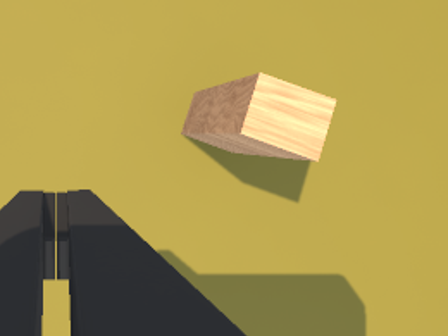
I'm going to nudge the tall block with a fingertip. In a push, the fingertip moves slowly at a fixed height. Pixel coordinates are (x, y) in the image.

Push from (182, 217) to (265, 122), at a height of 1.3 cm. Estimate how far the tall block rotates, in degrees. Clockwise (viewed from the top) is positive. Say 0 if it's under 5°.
-55
